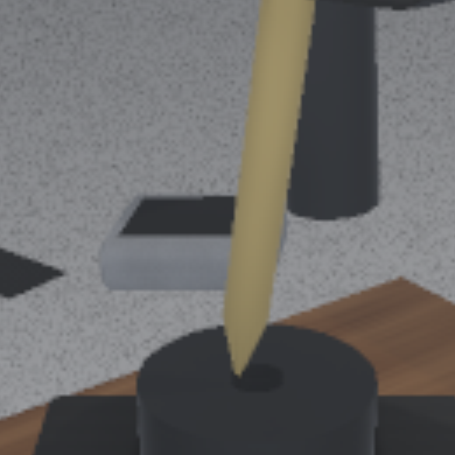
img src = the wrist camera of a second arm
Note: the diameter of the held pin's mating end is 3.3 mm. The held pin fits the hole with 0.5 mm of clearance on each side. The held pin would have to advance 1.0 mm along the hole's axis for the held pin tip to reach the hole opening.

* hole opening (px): x=256, y=377
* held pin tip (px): x=237, y=373
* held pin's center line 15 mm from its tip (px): x=262, y=190
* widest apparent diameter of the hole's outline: 58 px
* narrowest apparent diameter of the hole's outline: 29 px
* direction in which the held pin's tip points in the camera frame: [-0.11, 0.83, 0.55]
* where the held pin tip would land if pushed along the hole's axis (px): x=238, y=385
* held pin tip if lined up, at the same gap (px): x=256, y=365
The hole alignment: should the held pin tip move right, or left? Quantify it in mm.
1 mm right
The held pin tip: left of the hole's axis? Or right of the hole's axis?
left
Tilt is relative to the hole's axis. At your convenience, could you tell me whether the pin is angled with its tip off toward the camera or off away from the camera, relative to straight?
Away
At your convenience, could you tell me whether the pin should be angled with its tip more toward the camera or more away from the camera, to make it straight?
Toward
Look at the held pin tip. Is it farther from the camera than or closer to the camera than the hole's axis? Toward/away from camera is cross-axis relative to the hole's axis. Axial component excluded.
closer
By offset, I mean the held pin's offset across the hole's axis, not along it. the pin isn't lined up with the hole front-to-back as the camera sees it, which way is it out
forward, toward the camera
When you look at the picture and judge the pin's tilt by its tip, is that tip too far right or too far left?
The tip is too far left.
